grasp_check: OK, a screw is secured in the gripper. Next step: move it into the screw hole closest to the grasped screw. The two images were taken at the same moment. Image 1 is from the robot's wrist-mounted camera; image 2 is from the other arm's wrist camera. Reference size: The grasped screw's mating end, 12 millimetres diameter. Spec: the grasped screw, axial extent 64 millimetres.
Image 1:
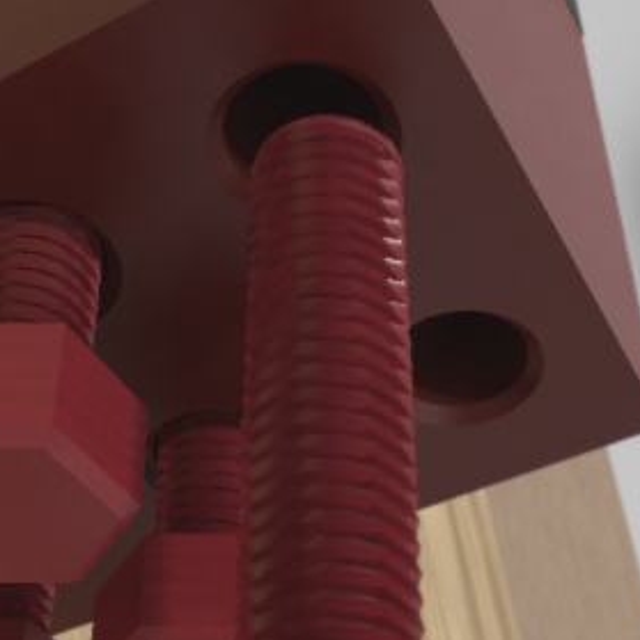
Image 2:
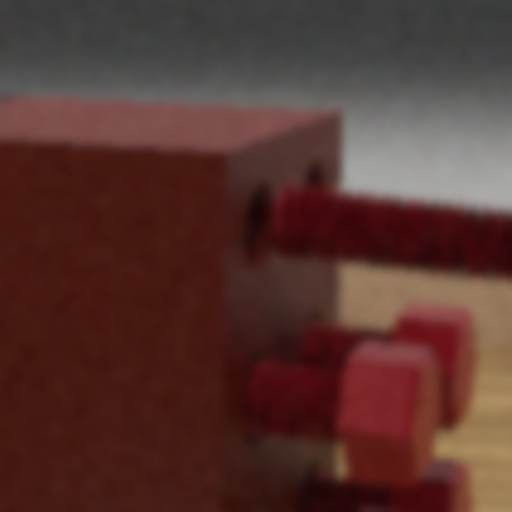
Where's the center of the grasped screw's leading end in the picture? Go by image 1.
(327, 171)

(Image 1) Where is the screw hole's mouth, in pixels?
(303, 144)

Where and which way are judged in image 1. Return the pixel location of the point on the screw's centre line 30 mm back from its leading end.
(328, 489)

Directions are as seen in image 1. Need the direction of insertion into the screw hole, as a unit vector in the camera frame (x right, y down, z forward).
[-0.02, -0.80, 0.60]

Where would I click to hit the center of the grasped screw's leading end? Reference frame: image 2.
(282, 220)

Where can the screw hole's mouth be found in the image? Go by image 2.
(260, 229)

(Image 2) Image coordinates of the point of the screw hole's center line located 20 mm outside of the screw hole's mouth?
(386, 239)

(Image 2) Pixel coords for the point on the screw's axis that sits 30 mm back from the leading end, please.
(475, 242)

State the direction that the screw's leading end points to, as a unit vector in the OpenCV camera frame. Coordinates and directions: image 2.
[-0.94, -0.09, 0.32]

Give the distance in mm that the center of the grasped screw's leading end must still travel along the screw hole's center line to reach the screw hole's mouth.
3 mm

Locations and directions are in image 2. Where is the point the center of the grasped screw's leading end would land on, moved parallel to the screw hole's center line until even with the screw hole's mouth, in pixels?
(262, 218)

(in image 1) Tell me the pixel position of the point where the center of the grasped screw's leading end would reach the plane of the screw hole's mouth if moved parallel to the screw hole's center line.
(326, 144)

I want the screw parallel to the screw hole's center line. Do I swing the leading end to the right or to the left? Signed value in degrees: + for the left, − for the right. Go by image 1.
1

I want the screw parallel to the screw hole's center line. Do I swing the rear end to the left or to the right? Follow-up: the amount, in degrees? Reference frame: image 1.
right, 1°

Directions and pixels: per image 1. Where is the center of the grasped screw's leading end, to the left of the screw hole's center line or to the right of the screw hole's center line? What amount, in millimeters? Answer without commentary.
right, 2 mm

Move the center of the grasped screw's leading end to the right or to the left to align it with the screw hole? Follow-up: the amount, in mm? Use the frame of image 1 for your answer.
left, 2 mm

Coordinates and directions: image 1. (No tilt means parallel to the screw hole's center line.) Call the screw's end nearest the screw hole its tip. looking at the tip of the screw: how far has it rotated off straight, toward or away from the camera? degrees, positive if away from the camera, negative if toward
-4°
